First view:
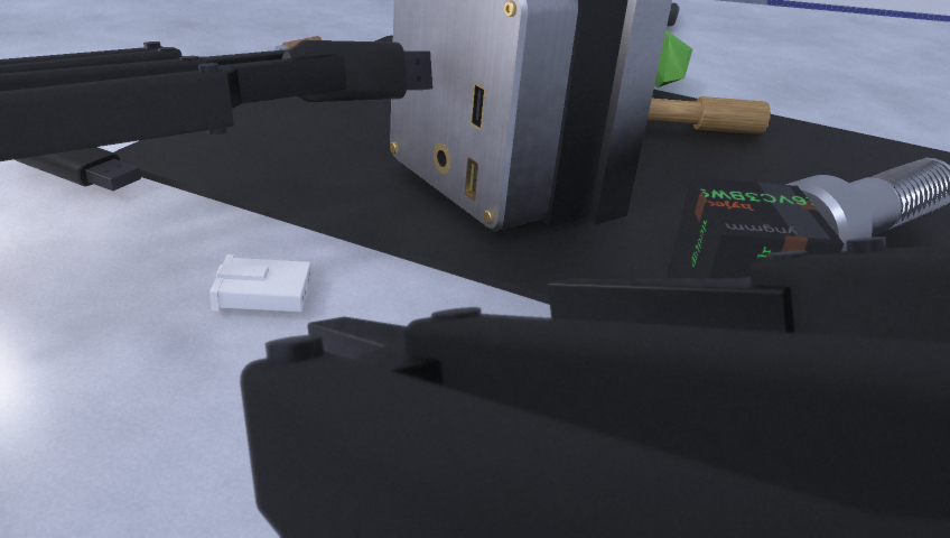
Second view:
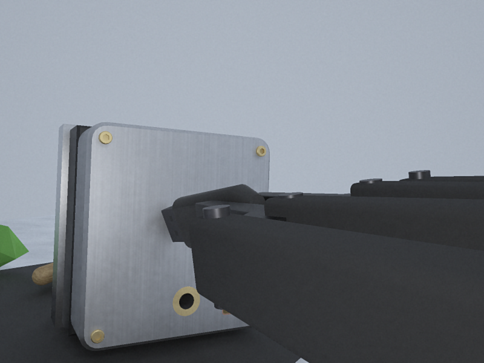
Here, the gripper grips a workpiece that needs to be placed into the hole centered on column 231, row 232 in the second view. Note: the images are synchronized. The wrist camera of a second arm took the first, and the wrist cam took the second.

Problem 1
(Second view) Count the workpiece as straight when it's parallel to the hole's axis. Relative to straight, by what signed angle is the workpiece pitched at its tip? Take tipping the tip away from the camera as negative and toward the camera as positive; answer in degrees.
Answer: +4°
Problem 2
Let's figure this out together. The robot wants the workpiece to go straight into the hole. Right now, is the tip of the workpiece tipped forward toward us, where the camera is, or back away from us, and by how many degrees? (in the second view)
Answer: Forward toward us, 4 degrees.
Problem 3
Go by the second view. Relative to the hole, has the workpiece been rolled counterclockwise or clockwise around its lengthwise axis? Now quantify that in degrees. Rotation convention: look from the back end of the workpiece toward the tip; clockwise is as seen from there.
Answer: Counterclockwise, 21°
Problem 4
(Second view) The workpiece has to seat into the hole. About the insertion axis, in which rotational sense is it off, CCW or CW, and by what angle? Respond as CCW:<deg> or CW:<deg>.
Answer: CCW:21
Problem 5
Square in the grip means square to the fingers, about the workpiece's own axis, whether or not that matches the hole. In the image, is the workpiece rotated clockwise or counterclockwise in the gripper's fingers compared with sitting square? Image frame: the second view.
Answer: counterclockwise
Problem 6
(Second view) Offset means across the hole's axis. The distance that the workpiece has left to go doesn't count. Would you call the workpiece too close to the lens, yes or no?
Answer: Yes
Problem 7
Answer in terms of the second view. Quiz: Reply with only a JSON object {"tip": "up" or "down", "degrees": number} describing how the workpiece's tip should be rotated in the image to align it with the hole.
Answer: {"tip": "up", "degrees": 9}
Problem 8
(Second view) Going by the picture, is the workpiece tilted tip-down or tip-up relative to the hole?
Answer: tip-down
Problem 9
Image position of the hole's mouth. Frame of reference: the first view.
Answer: (477, 106)
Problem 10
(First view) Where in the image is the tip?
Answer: (427, 70)
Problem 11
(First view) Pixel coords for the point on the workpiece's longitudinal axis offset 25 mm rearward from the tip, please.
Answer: (364, 71)
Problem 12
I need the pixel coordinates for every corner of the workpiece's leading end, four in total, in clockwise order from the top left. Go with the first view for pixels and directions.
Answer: (422, 52), (430, 51), (433, 89), (424, 89)
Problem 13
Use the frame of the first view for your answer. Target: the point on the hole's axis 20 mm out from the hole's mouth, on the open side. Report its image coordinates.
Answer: (422, 115)
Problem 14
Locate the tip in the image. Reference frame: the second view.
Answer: (171, 224)
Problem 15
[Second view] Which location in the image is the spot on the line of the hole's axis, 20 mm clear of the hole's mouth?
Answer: (259, 239)
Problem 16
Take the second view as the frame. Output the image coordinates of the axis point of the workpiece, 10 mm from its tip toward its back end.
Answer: (185, 222)
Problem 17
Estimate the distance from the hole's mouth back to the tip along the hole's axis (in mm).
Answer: 2.6 mm
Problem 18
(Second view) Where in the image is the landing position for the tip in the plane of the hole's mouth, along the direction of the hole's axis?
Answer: (169, 223)
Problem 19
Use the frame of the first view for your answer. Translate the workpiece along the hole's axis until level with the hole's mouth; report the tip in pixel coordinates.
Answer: (434, 69)
